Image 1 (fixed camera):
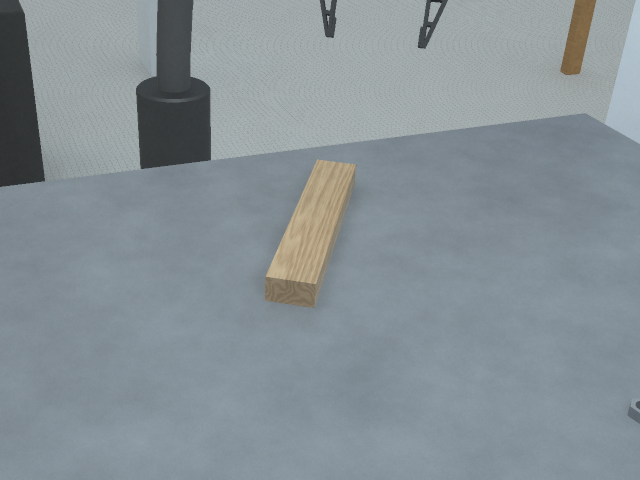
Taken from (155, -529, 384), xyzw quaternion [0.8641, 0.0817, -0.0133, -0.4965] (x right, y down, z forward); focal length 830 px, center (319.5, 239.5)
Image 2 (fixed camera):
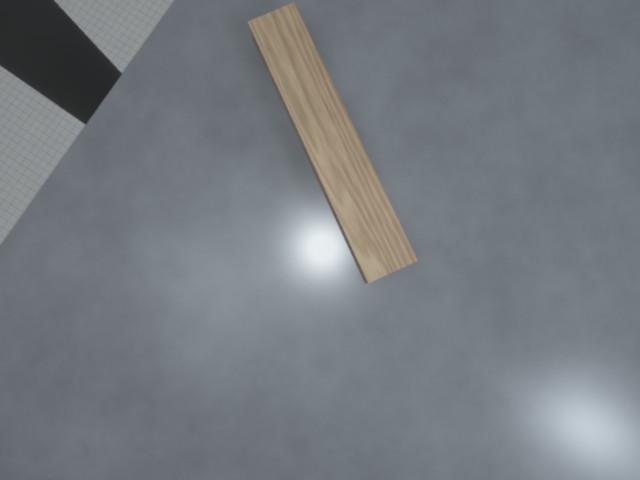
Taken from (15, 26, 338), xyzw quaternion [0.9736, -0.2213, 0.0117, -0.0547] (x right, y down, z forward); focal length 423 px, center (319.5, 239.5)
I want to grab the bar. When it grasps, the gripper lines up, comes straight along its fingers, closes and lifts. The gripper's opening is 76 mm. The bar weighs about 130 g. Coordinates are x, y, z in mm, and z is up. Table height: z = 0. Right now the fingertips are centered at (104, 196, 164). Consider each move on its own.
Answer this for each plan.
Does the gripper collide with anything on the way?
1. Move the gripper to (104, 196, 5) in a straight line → Yes.
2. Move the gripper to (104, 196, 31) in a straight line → No.
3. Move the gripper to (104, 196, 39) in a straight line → No.
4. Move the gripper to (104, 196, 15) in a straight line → Yes.
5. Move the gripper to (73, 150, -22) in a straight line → Yes.
